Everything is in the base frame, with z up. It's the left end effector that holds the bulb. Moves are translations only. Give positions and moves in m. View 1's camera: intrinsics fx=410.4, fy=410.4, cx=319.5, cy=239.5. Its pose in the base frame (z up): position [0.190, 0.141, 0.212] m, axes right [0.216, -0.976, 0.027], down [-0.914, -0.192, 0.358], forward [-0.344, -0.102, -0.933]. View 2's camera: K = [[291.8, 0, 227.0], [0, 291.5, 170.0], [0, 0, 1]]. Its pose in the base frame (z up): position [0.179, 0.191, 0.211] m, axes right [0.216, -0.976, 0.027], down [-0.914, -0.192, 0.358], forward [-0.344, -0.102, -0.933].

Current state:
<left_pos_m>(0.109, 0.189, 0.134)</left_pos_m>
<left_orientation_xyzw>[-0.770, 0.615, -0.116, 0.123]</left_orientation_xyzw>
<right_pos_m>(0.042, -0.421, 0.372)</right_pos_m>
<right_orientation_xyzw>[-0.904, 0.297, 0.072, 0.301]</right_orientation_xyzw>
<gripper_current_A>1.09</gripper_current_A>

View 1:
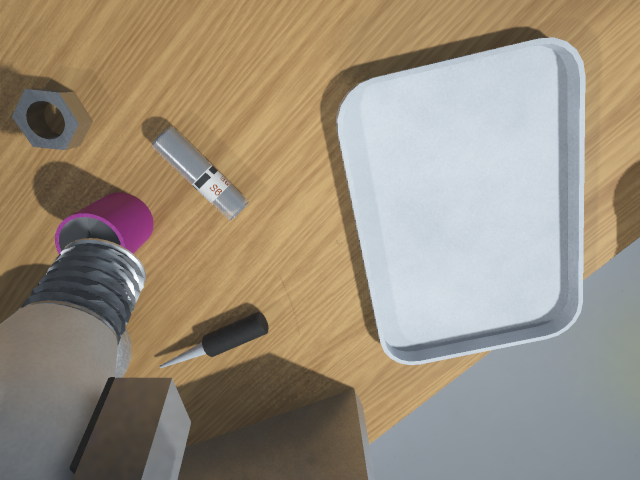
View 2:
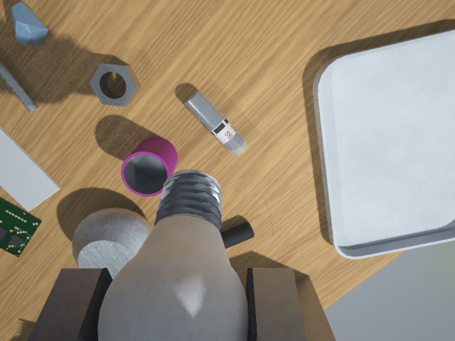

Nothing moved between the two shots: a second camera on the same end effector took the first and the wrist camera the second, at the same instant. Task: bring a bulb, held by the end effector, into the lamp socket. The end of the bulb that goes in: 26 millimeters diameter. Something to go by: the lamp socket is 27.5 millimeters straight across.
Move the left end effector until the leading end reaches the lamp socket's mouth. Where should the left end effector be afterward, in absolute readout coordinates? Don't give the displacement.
(0.086, 0.220, 0.077)
